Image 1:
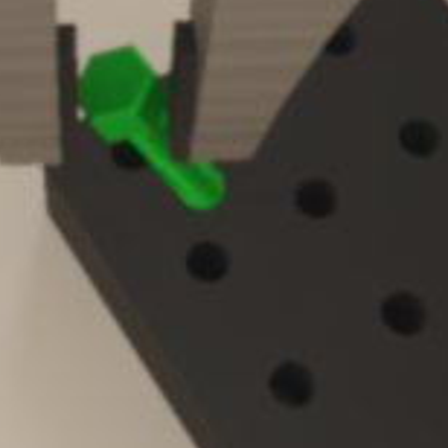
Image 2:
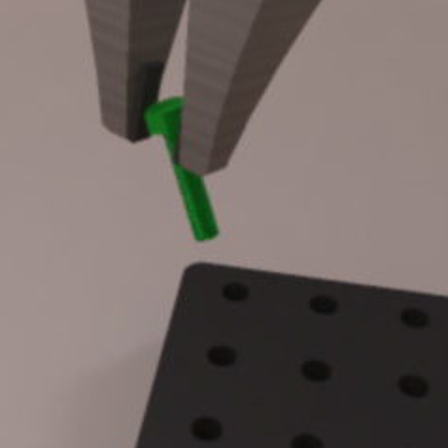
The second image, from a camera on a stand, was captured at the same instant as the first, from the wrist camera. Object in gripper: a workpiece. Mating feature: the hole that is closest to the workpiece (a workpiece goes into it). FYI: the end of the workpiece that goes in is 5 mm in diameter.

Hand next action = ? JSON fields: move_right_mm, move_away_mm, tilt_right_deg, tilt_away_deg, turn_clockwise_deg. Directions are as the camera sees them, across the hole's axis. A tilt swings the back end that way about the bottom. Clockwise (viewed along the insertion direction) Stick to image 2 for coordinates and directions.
{"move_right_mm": 4.0, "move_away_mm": -0.1, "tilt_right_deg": 19, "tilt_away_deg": -17, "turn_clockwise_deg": 0}
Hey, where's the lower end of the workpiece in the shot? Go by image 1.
[204, 189]
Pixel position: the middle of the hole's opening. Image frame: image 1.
[207, 261]
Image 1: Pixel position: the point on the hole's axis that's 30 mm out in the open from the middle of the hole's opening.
[232, 169]
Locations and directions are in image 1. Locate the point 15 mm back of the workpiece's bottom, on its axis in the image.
[155, 132]
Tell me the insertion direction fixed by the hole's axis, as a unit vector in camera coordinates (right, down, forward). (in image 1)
[0.01, 0.46, 0.89]
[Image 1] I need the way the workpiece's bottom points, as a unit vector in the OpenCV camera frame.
[0.43, 0.44, 0.79]
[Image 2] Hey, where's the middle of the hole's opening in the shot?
[222, 355]
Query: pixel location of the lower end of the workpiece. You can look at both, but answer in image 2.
[207, 236]
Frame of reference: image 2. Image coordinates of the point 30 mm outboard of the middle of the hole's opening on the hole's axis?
[229, 236]
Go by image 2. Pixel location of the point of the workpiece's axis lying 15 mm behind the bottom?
[184, 161]
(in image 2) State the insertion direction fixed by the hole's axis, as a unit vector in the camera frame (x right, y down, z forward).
[0.03, 0.83, 0.56]
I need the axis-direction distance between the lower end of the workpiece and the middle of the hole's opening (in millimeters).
30
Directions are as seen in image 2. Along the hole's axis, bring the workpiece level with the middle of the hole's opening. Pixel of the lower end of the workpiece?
[201, 354]
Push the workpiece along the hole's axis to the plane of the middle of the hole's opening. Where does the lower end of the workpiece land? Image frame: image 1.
[184, 278]
